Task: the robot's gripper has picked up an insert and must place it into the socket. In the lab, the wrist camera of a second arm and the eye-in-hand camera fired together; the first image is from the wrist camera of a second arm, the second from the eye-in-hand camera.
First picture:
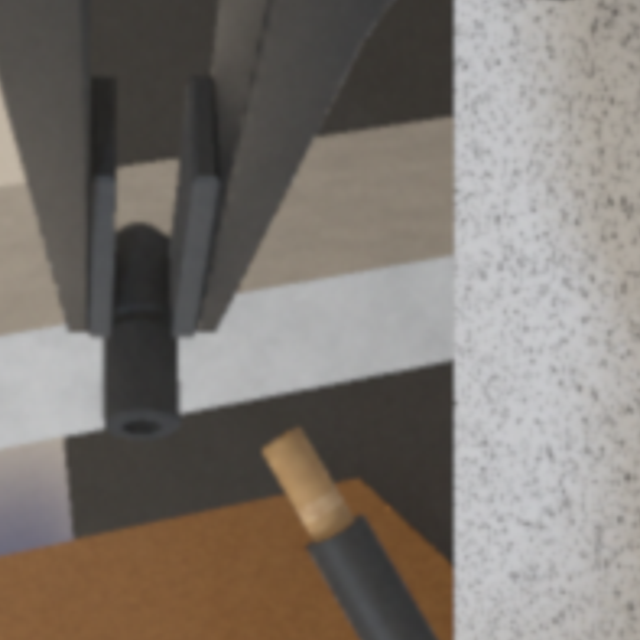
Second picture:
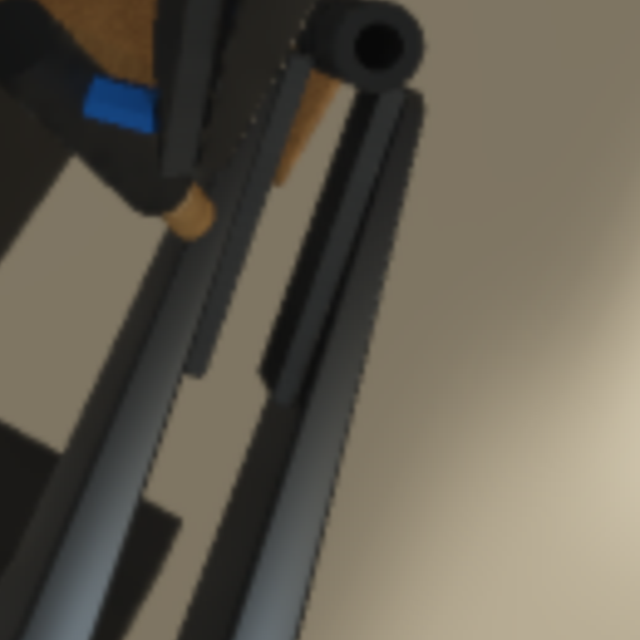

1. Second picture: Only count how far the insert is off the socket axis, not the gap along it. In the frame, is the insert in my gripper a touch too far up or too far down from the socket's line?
down
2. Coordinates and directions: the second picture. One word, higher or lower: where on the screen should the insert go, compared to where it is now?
higher
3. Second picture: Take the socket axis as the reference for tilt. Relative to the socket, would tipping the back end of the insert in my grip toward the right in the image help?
Yes
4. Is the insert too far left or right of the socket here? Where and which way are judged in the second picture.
left
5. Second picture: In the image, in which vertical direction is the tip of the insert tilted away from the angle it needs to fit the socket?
Down
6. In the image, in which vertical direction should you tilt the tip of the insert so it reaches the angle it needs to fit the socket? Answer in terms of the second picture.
Up
